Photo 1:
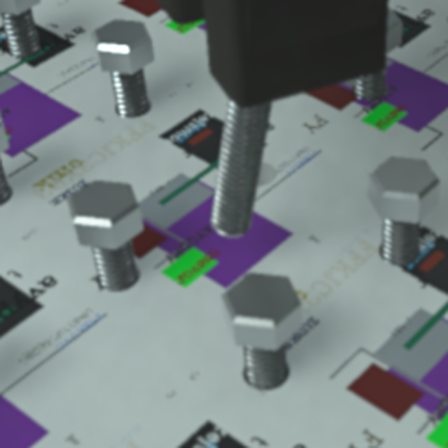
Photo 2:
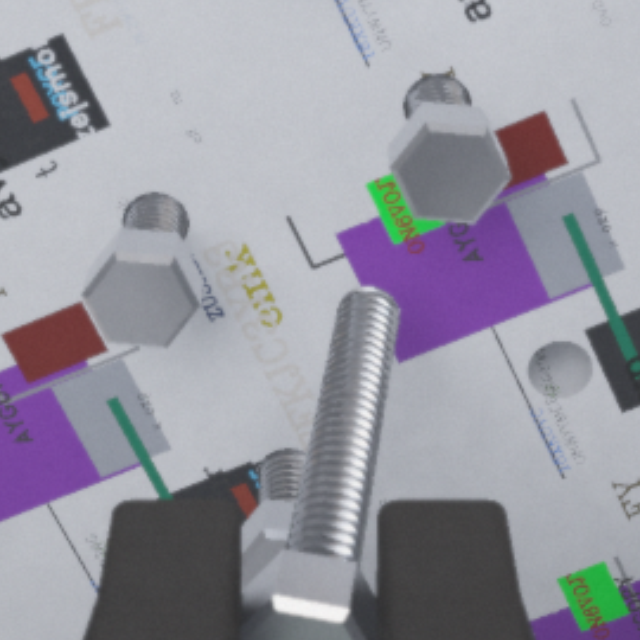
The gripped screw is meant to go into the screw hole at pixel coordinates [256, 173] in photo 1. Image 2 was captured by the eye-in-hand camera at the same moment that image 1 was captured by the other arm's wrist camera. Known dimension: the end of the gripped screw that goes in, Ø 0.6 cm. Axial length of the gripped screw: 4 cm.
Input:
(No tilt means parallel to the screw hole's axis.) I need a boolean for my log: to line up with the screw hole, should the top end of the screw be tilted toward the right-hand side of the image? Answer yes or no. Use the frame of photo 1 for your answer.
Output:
no
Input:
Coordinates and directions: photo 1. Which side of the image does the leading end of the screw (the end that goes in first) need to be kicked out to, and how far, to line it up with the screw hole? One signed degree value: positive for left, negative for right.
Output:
-10°
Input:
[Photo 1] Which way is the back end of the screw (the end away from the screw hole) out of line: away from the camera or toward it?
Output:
Toward it
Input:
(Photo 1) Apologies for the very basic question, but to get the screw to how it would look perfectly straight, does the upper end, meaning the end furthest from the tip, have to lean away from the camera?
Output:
Yes
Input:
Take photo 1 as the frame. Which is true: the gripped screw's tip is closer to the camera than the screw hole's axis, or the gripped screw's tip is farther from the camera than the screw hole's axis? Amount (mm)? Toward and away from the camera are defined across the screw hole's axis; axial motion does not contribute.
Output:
Closer, 22.9 mm
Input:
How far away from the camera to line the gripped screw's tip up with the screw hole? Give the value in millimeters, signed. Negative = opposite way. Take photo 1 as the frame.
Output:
22.9
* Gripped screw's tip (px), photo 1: (230, 223)
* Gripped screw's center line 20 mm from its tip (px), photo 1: (246, 122)
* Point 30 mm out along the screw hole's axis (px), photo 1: (246, 18)
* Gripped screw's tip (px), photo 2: (369, 310)
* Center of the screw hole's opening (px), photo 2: (560, 369)
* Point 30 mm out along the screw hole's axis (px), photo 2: (612, 566)
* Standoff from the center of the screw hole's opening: 9.8 mm
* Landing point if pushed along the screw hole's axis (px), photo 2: (365, 259)
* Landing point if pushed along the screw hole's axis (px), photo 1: (235, 270)
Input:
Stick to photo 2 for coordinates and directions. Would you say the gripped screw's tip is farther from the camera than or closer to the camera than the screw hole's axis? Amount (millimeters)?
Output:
Closer, 15.7 mm
